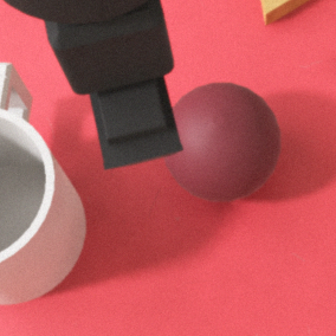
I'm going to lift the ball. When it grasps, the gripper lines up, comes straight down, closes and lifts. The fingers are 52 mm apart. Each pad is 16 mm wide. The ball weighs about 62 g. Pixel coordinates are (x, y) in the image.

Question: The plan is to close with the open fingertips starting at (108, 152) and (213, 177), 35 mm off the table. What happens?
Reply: A finger hits the ball on the way in.
